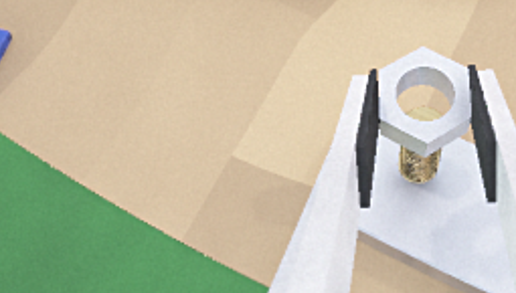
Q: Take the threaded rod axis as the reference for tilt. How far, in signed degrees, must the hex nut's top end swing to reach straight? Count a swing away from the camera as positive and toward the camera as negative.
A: +8°
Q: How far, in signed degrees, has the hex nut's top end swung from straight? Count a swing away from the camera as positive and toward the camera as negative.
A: -8°
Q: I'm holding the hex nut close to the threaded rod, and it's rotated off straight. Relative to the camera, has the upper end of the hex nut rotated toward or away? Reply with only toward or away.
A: toward
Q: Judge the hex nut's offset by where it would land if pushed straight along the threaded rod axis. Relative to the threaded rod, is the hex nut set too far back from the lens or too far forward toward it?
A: Too far forward toward the lens, 11.2 mm.
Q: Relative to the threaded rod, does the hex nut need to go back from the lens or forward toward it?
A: Back from the lens, 11.2 mm.
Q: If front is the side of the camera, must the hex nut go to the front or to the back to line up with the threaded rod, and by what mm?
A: To the back, 11.2 mm.
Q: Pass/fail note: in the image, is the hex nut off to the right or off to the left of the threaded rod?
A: Off to the left
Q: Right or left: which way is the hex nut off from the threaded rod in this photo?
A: It's off to the left.
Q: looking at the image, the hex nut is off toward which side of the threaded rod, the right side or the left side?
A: the left side
